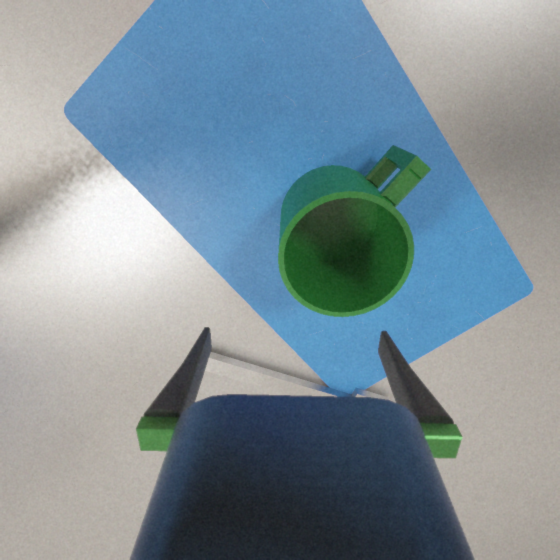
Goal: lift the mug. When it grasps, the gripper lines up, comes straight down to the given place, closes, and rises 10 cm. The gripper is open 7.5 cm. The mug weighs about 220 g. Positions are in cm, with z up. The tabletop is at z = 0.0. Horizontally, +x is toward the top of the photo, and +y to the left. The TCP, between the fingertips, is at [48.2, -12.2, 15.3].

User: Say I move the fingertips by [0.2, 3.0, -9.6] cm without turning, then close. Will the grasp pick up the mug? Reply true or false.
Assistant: true

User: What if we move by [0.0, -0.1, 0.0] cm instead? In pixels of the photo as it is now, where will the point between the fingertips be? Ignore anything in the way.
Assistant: [296, 339]

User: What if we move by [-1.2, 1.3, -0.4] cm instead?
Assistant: [266, 356]

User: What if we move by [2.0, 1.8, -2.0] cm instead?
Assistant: [255, 279]

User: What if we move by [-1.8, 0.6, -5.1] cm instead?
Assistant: [283, 315]
